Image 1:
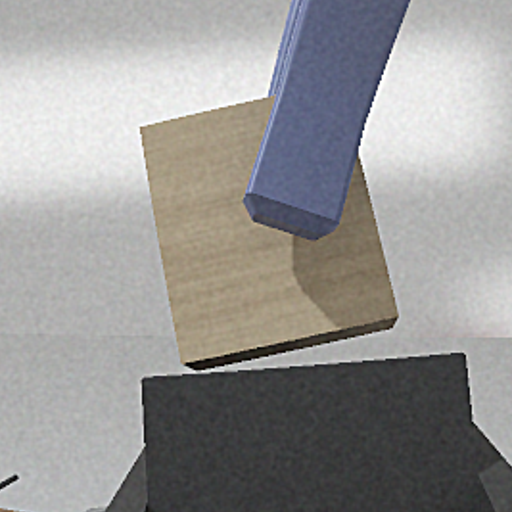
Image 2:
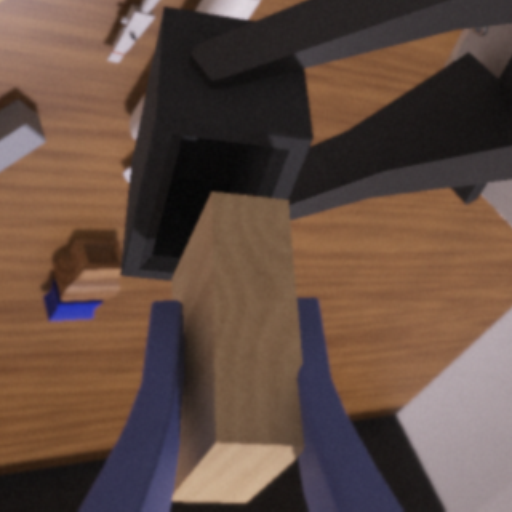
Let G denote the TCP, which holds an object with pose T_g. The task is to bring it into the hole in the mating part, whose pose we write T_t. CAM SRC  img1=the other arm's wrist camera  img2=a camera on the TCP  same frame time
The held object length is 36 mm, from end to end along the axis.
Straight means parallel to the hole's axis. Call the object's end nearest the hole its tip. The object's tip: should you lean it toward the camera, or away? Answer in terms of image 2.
away
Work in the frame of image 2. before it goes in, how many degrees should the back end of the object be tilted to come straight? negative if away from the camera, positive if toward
+8°
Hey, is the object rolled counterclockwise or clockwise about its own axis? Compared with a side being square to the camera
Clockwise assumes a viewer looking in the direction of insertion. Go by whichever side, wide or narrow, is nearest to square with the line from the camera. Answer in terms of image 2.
Clockwise
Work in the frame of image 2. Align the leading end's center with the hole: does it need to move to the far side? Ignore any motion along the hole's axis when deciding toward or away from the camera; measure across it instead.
No
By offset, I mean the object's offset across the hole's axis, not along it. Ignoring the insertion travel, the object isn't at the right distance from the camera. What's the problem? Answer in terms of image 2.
It's too far from the camera.
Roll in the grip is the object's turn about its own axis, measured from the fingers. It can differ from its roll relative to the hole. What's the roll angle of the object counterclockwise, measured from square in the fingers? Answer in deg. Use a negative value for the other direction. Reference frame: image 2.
-15
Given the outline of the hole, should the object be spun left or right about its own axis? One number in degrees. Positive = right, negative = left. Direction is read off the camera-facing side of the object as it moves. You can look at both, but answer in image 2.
-2
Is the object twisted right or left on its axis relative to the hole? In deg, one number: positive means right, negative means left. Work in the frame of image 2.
2
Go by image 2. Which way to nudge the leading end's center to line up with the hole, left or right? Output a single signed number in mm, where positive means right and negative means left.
-3.0
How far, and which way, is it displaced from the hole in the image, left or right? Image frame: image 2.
3.0 mm right
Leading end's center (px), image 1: (292, 346)
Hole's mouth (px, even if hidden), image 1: (304, 376)
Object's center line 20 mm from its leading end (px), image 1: (264, 215)
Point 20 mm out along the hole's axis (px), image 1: (294, 246)
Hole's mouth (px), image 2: (208, 213)
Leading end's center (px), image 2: (226, 241)
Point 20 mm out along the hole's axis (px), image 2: (208, 320)
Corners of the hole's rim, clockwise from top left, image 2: (182, 144), (275, 156), (231, 272), (150, 264)
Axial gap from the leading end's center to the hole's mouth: 4.2 mm
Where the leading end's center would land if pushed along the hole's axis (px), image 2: (225, 220)
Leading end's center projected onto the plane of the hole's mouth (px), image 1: (294, 374)
